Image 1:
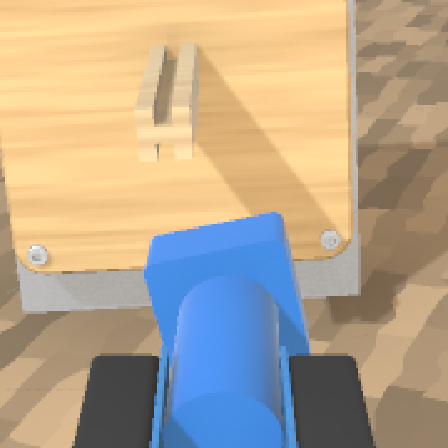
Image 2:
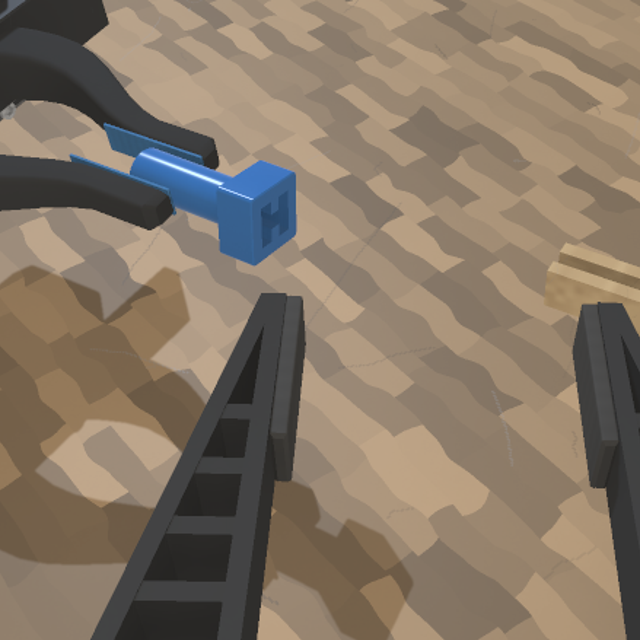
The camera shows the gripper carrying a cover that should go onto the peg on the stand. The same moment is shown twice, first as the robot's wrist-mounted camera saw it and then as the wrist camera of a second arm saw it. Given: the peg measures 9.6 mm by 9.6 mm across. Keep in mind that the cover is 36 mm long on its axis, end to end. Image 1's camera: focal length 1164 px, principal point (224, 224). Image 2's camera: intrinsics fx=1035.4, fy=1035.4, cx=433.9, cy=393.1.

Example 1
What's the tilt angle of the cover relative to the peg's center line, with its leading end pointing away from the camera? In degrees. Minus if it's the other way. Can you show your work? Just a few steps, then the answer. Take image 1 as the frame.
If it were straight, the cover would be seen about 24° from end-on
It's seen about 25° from end-on
Its back end leans 25 - 24 = 1° further from the camera, so its leading end points nearer to the camera
Answer: -1
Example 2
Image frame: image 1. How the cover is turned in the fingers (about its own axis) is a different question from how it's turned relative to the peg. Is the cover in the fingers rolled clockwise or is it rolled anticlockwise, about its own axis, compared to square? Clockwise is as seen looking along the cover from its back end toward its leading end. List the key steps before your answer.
Across its leading end, its midline runs from (164, 296) to (295, 270)
Square in the fingers, that would run from (162, 283) to (297, 284)
So it's rolled about 13° anticlockwise
Answer: anticlockwise
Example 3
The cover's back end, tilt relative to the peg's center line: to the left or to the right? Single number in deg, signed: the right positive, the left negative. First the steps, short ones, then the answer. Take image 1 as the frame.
Leading end at (229, 283)
30 mm back along its center line: (223, 406)
If it were straight, that would be at (231, 405)
The difference has a component of 7.3 px to the left
At about 9.81 px/mm, that's 7.3 / 9.81 = 0.7 mm
Its back end leans asin(0.7 / 30) = 1° that way, so its leading end points to the right
Answer: -1
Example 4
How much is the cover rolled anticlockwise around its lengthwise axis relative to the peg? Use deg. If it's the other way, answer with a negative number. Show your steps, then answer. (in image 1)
Across its leading end, its midline runs from (164, 296) to (295, 270)
Matched to the peg, that would run from (163, 286) to (296, 280)
So it's rolled about 10° anticlockwise
Answer: +10
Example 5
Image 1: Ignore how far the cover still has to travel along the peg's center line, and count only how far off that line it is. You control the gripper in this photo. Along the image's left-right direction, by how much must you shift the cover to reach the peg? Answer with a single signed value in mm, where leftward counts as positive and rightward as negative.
+11.2 mm
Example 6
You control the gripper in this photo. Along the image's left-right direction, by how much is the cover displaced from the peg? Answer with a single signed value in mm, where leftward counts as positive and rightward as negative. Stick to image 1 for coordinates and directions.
-11.2 mm
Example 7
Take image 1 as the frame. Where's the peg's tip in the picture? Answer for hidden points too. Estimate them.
(164, 134)
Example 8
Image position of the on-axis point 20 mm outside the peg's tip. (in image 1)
(158, 171)
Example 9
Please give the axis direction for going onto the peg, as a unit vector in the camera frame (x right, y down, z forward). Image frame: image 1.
[0.00, -0.37, 0.93]
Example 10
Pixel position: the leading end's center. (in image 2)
(275, 219)
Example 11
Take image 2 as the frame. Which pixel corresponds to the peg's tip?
(554, 273)
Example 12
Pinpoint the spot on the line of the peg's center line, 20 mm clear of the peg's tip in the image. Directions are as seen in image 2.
(468, 244)
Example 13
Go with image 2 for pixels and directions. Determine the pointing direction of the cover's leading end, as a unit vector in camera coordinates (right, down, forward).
[0.87, 0.37, -0.32]
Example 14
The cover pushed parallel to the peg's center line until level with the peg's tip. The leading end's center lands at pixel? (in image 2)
(532, 310)
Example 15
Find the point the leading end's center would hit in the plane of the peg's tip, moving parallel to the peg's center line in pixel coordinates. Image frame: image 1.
(228, 136)
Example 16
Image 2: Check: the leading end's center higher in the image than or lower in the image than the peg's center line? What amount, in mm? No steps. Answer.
lower, 8.6 mm
